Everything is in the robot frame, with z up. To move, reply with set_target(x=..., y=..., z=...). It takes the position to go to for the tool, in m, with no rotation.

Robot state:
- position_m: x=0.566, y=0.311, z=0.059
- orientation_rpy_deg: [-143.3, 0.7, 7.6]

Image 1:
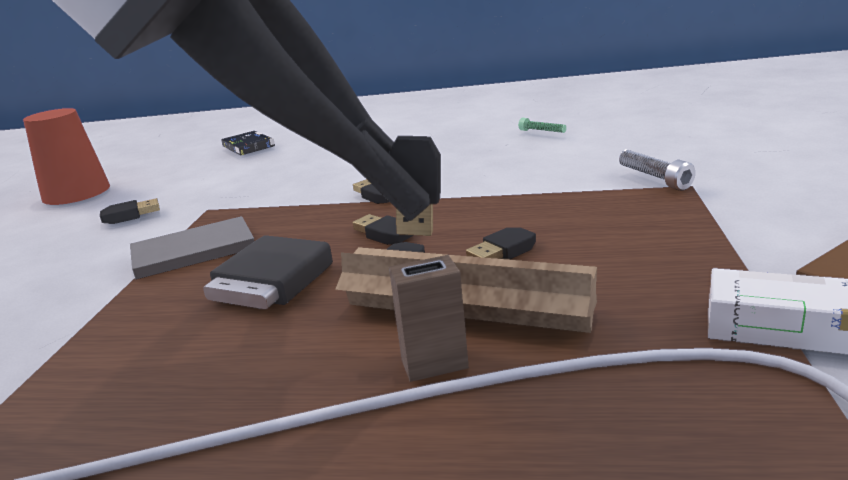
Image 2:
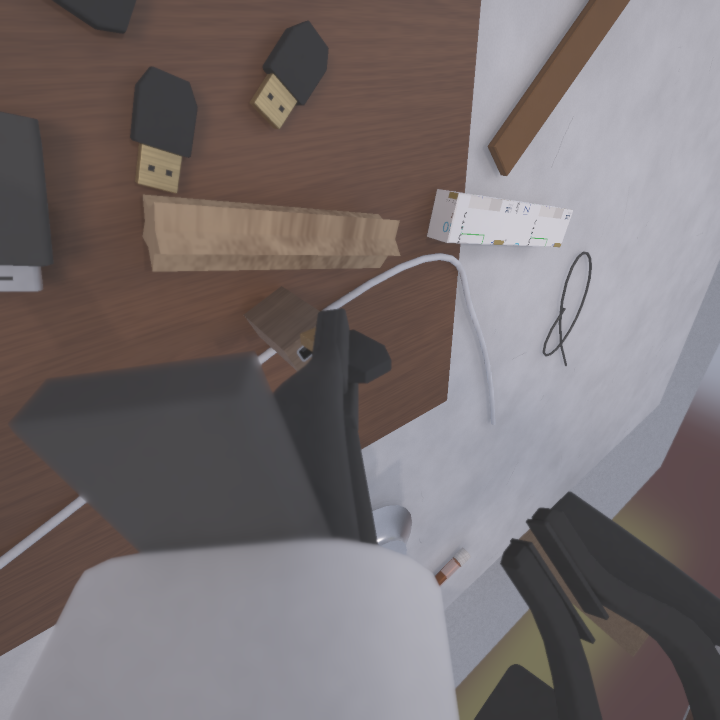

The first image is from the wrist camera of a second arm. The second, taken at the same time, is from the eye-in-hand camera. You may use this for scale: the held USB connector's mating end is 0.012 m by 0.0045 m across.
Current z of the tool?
0.059 m
